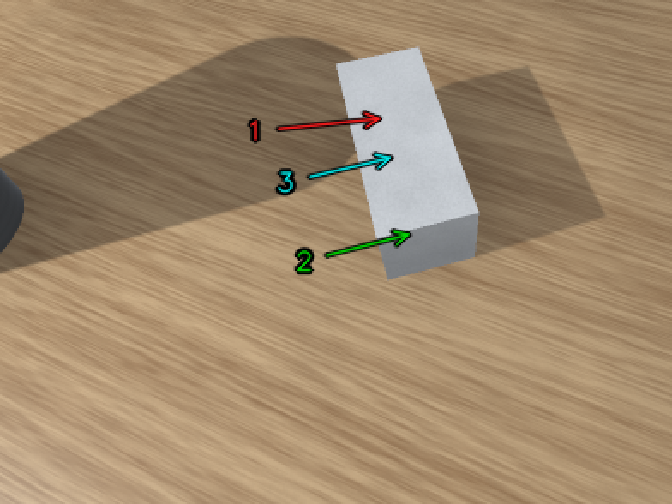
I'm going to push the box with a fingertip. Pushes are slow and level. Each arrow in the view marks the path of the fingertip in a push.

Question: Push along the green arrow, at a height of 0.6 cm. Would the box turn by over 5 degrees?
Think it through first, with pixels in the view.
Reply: The push goes from [326, 255] to [408, 234].
In the view, it goes mostly right.
The center of mass is at [403, 158]. Projected to the push's height, it's at [405, 174].
The push's line passes below the center of mass.
Pushing right, below the center of mass, turns it counterclockwise.
Answer: Yes
